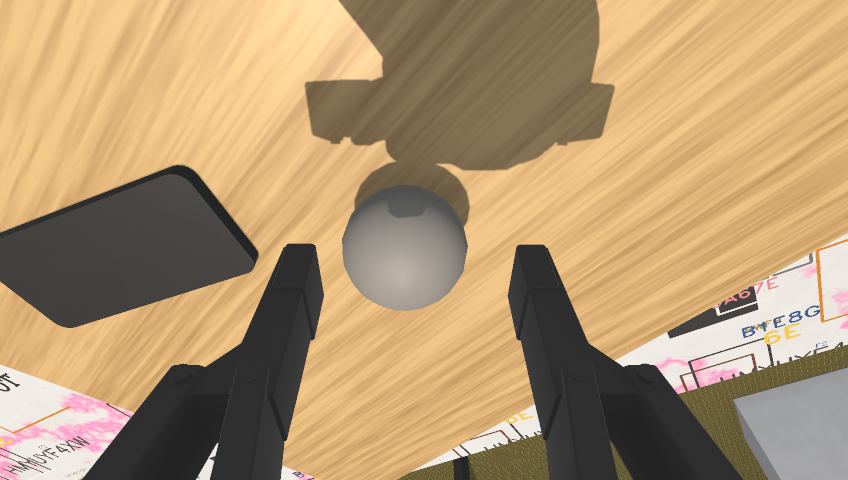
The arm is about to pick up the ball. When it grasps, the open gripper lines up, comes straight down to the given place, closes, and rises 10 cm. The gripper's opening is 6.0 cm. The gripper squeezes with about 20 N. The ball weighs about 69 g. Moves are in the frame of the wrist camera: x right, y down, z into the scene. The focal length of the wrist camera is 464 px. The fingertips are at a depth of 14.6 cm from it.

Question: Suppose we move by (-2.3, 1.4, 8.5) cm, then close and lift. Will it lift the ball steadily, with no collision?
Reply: No

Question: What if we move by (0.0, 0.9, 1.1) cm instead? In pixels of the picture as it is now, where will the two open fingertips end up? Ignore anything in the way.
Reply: (327, 295) and (505, 295)

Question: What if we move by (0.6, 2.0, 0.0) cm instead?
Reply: (338, 335) and (529, 336)

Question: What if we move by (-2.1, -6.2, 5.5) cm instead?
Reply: (301, 119) and (439, 120)

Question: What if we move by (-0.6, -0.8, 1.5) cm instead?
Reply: (311, 245) and (485, 246)
